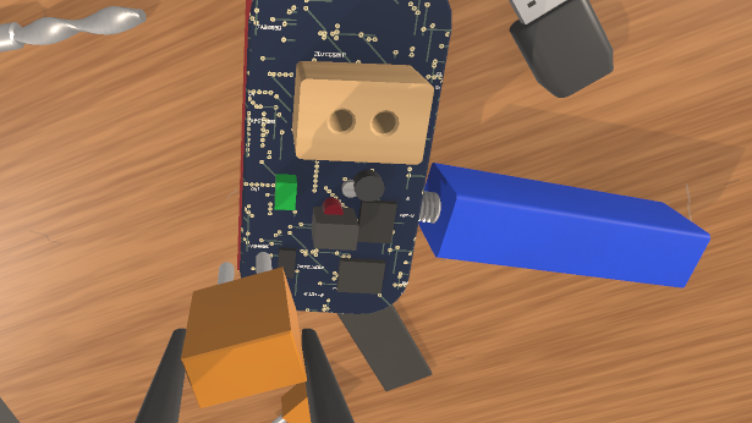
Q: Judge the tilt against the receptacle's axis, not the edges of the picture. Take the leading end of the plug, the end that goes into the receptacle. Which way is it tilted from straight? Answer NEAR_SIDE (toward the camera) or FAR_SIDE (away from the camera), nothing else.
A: FAR_SIDE
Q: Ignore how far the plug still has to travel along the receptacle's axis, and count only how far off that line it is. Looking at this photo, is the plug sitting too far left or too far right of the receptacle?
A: It's sitting too far left.
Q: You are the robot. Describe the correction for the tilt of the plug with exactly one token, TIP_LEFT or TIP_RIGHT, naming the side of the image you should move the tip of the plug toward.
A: TIP_RIGHT
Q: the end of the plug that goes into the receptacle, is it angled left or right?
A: left
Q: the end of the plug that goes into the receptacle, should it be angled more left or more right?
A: right
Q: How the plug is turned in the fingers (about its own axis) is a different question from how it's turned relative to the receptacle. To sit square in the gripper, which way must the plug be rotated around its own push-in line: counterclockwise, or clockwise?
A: It must be rotated clockwise, by 17 degrees.
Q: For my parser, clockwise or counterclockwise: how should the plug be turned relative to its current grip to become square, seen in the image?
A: clockwise
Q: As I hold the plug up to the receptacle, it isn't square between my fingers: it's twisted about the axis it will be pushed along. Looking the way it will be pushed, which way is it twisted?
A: Counterclockwise
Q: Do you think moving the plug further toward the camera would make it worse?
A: No
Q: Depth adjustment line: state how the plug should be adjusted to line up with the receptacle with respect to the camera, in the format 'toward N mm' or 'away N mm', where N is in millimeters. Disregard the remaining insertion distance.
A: toward 28.1 mm
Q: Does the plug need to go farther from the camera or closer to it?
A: Closer to the camera, by 28.1 mm.
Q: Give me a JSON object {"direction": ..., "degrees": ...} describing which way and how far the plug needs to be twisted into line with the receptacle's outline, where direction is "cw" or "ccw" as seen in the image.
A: {"direction": "cw", "degrees": 19}
